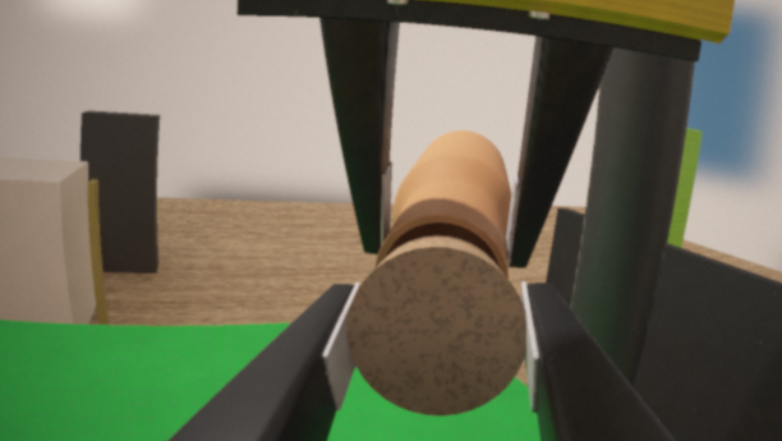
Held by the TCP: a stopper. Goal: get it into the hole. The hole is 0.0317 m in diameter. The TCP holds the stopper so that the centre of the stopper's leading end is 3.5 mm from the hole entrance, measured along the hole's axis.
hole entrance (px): x=441, y=279
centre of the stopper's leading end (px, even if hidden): x=439, y=284
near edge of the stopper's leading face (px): x=448, y=238
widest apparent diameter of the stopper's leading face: 95 px
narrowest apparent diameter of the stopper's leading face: 91 px
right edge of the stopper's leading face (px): x=486, y=292
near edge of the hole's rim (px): x=451, y=223
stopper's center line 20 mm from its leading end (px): x=438, y=305
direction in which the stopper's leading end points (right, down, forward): [-0.12, -0.02, 0.99]
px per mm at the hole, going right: 3.8
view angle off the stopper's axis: 13.7°
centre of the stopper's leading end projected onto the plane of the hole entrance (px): x=440, y=278

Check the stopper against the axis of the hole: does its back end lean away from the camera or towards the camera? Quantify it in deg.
11.5° towards

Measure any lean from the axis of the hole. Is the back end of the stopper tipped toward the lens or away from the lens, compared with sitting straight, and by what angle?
Toward the lens, 11.5°

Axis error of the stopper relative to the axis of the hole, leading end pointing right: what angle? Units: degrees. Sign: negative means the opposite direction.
-1.9
